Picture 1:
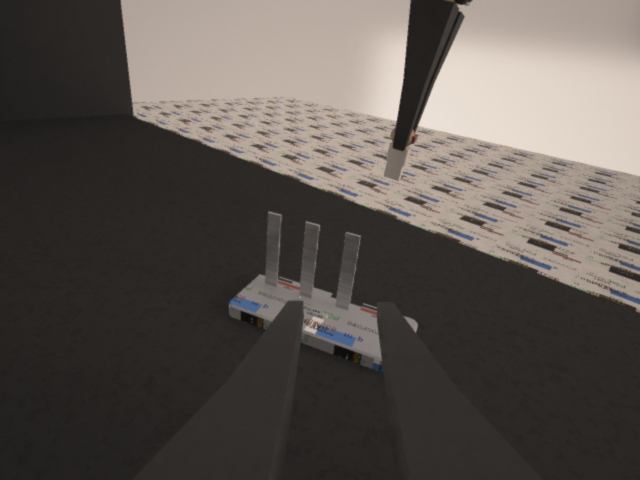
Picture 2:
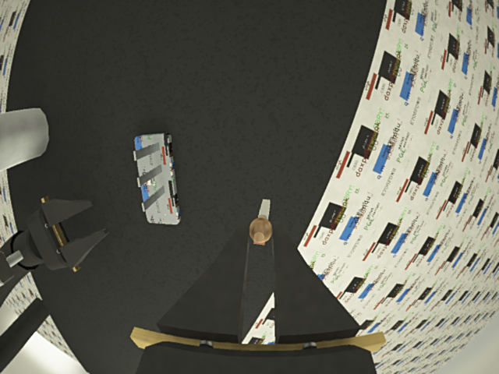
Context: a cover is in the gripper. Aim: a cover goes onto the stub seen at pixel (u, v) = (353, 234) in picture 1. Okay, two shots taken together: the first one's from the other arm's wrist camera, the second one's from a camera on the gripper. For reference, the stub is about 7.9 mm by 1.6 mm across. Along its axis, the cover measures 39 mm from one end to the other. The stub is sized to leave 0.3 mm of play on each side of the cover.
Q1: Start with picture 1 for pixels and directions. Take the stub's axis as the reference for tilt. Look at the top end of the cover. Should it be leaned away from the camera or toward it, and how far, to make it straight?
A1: Away from the camera, 7.7 degrees

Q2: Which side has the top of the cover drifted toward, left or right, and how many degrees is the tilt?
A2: Right, 3.5°

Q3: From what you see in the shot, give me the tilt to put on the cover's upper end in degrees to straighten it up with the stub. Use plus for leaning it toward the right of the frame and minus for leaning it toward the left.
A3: -3.5°

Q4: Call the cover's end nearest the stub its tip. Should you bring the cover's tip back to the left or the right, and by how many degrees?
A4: The right, 3.5°

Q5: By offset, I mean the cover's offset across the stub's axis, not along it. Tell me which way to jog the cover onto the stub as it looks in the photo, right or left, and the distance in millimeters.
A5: Left, 17.1 millimeters

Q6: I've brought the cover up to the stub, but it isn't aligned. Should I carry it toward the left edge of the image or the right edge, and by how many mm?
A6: The left edge, 17.1 mm

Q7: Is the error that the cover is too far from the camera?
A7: Yes

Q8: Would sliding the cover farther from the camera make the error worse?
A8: Yes
